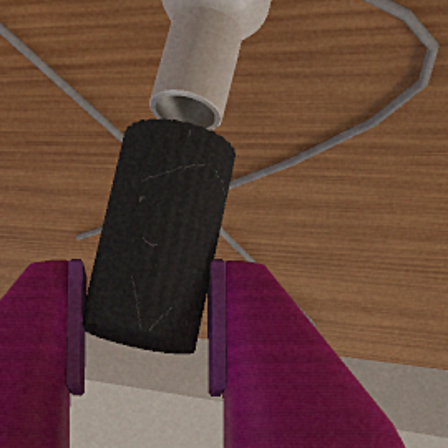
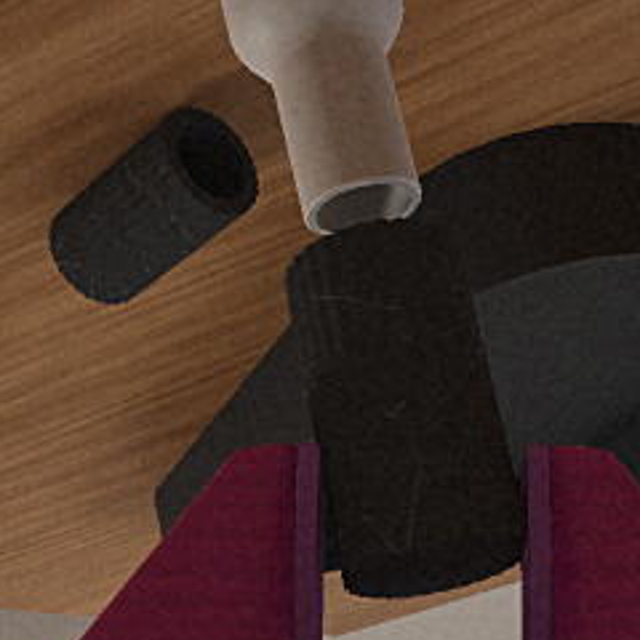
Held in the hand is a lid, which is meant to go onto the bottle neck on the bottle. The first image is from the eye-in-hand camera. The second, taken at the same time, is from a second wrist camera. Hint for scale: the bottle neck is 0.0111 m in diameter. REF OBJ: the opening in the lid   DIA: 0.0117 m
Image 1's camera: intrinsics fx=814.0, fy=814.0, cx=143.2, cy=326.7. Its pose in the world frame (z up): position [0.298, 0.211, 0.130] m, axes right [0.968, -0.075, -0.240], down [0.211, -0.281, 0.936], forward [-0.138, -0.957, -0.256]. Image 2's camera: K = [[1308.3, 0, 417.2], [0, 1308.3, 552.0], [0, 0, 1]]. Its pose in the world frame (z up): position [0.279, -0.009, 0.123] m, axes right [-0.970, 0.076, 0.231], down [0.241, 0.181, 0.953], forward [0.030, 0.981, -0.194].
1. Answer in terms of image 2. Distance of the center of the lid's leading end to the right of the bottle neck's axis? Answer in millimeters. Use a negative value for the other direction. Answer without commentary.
-0.5
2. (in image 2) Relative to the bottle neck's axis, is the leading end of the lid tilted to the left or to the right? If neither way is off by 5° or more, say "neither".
neither
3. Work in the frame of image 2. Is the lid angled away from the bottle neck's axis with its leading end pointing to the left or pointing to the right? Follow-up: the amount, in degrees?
Right, 1°
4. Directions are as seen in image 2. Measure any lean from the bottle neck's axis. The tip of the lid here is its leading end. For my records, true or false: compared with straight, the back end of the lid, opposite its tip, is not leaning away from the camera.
True
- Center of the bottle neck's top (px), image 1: (185, 113)
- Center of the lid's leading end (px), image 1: (179, 144)
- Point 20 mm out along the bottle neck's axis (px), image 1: (153, 235)
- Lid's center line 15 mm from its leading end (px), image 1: (158, 242)
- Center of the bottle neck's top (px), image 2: (363, 209)
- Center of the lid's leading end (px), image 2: (372, 268)
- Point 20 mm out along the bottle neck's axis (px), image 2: (413, 411)
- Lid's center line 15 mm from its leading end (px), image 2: (404, 416)
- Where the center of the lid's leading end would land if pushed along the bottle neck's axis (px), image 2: (358, 213)
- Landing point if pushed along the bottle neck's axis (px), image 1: (188, 111)
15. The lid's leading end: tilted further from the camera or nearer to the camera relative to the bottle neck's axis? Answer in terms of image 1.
Nearer
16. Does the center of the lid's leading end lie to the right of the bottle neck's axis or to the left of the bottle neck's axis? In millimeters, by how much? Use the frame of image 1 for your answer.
Right, 0.4 mm
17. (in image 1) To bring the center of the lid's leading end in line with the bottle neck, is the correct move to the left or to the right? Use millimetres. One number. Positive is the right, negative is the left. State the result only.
-0.4
